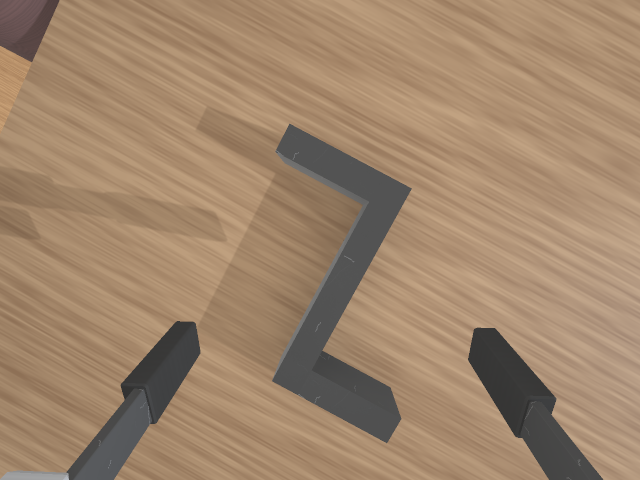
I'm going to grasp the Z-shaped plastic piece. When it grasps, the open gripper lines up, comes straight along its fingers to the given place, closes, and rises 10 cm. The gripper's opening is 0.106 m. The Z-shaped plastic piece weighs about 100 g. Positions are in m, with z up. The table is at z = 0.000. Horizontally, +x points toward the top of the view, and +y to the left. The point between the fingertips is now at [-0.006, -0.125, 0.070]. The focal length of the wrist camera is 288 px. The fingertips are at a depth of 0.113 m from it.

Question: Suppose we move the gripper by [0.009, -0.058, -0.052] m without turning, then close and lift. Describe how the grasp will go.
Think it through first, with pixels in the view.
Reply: Open fingertips: [341, 287] and [533, 290]
Their height above the table: 0.018 m
Way in: a finger hits the Z-shaped plastic piece at [338, 311].
Answer: A finger hits the Z-shaped plastic piece on the way in.

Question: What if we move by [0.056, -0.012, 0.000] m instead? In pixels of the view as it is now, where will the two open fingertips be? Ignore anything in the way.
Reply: [225, 196] and [508, 197]

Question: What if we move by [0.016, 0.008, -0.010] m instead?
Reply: [189, 292] and [439, 296]
